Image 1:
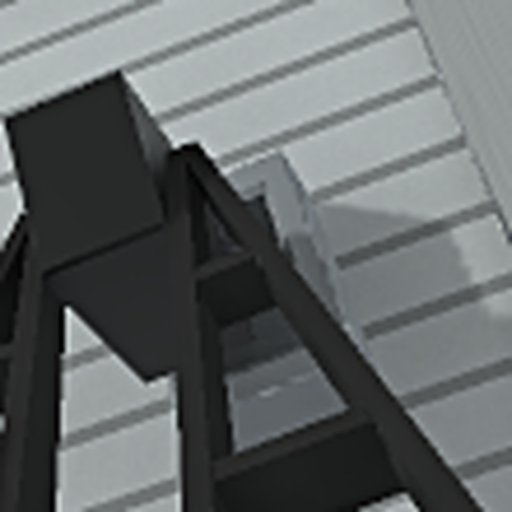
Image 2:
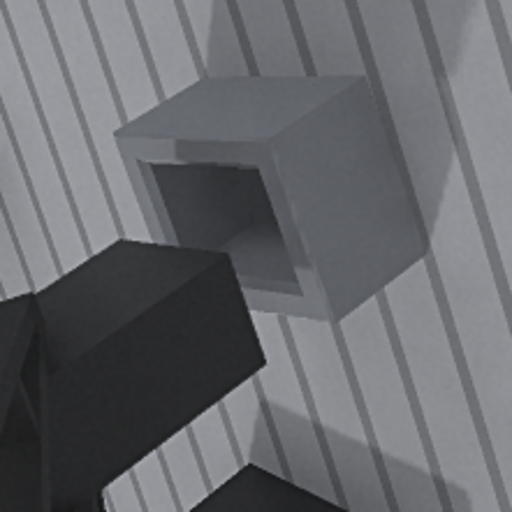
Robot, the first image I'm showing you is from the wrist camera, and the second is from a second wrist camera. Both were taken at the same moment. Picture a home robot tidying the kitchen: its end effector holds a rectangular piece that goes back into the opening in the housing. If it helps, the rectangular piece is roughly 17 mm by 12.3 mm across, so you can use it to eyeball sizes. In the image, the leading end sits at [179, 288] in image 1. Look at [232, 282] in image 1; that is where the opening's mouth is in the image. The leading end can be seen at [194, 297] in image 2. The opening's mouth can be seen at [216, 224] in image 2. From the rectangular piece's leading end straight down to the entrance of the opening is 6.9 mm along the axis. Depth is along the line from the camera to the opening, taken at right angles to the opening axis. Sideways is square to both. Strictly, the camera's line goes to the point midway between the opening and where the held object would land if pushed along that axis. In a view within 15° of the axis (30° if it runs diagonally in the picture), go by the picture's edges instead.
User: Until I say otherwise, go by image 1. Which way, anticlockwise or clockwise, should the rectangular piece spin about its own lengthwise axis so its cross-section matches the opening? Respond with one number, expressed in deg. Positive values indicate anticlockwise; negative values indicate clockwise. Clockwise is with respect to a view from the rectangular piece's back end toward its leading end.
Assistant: 1

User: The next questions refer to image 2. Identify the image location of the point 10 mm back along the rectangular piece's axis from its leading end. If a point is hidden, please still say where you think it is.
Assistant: [124, 345]

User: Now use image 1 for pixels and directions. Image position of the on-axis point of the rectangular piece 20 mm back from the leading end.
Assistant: [119, 216]

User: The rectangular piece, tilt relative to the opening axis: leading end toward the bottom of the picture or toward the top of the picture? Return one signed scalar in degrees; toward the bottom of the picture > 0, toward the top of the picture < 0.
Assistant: 0

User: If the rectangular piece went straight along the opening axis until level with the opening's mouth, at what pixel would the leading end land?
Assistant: [197, 310]

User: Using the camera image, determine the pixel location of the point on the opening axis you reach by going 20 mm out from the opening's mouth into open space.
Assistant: [179, 212]

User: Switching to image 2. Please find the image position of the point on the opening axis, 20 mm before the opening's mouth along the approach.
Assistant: [78, 318]

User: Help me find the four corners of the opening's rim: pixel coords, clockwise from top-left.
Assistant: [143, 166], [254, 172], [294, 287], [182, 272]

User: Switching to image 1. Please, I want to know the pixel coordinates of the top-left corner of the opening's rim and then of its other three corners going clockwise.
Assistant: [156, 234], [261, 190], [314, 335], [202, 381]

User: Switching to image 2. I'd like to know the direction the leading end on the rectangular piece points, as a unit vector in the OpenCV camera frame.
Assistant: [0.75, -0.38, 0.54]

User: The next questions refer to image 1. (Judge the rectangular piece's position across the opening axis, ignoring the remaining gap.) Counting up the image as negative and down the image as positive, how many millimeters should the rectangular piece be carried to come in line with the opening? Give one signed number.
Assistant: -2.6 mm

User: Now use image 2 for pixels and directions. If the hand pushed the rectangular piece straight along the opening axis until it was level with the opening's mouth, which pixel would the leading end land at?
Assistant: [239, 265]
